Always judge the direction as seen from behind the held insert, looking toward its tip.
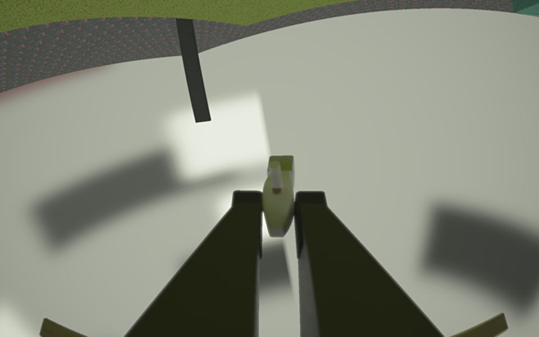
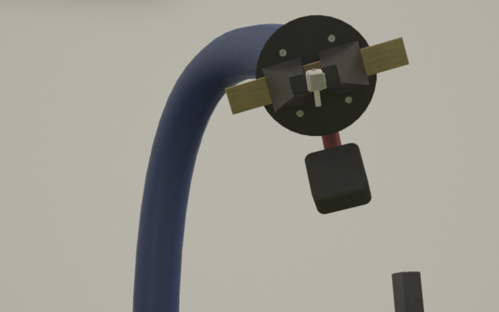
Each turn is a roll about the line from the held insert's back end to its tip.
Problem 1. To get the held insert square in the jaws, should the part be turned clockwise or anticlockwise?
Clockwise
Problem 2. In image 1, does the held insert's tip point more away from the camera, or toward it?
Away
